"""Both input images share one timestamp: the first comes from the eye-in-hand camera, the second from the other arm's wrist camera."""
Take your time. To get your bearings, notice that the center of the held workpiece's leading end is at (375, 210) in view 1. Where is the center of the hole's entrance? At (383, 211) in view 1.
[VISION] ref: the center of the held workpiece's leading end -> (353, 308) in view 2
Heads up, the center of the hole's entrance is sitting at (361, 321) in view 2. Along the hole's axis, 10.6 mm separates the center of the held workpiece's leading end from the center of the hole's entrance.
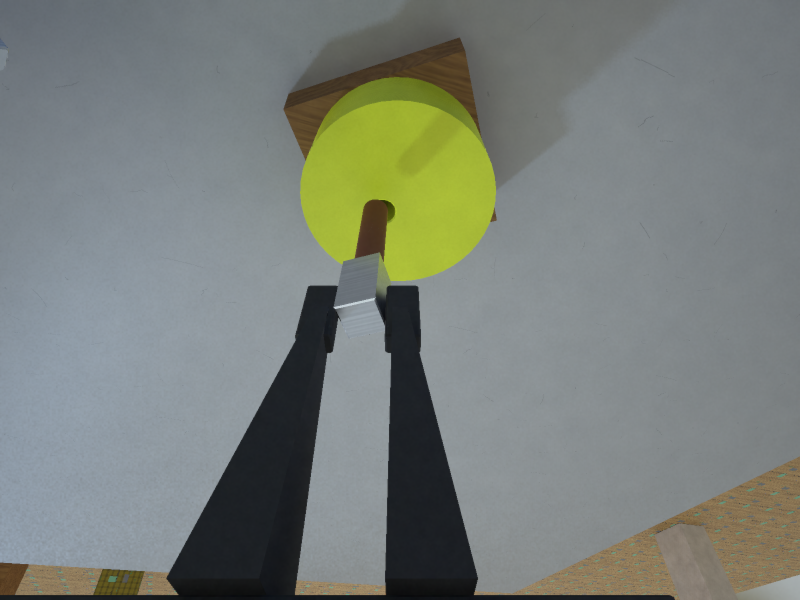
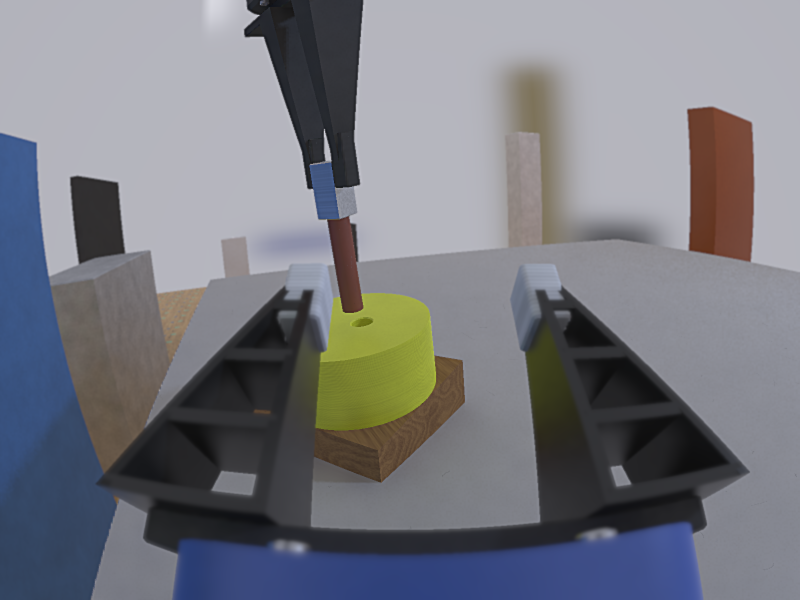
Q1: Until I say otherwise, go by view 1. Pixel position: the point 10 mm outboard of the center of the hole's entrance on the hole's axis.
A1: (382, 221)

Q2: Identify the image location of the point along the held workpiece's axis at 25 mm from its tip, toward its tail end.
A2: (372, 237)

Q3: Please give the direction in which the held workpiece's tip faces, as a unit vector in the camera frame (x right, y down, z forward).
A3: [0.02, -0.61, 0.79]

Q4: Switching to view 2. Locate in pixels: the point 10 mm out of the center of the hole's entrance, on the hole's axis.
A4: (359, 305)

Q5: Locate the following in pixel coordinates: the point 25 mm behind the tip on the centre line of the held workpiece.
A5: (345, 264)

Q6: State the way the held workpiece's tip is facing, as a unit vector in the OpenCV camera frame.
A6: [0.12, 0.92, 0.36]

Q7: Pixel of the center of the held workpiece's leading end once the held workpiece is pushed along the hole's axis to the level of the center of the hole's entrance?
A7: (356, 326)

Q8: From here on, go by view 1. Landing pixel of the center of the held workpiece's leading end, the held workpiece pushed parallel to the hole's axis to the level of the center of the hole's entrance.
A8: (376, 200)

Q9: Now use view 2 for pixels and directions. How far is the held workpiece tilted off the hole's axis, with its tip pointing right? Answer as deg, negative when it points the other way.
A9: 0

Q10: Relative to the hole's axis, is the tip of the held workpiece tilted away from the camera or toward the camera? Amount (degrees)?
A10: 1° away

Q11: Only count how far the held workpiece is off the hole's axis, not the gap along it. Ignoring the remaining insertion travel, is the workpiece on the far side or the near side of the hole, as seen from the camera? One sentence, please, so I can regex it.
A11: It is on the near side.
